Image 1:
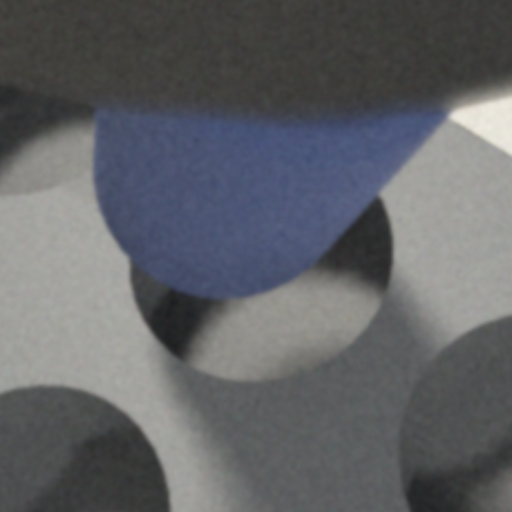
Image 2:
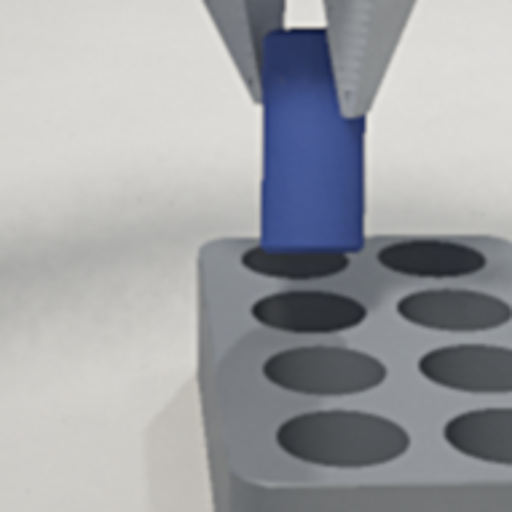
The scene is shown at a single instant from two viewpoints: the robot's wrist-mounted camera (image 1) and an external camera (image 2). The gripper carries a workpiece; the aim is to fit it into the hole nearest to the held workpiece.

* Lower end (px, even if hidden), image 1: (222, 171)
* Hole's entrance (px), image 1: (260, 251)
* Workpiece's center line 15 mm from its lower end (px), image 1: (237, 137)
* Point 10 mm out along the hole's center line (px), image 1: (248, 216)
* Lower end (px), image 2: (311, 253)
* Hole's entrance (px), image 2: (308, 311)
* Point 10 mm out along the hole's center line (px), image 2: (310, 279)
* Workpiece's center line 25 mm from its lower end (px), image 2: (313, 166)
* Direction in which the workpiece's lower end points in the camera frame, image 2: [-0.01, 1.00, 0.08]
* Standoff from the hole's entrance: 19.1 mm
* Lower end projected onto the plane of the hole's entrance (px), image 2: (309, 314)
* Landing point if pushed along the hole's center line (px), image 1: (246, 241)
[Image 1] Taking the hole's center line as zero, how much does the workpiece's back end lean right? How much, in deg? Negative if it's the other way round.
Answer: 10
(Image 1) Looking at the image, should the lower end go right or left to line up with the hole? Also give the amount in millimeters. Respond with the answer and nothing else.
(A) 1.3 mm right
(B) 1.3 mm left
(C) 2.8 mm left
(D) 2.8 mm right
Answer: A
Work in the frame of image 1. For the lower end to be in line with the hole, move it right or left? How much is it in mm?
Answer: 1.3 mm right
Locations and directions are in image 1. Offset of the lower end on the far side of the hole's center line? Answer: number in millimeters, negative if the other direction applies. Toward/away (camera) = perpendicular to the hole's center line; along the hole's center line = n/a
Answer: 1.9
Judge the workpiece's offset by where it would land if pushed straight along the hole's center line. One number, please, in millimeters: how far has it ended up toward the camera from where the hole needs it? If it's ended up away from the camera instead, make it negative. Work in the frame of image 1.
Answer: -1.9 mm
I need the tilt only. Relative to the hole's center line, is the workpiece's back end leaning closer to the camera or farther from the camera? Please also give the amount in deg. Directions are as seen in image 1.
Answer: 18 deg closer
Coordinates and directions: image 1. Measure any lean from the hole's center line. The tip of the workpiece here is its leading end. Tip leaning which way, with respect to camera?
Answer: Away from the camera.
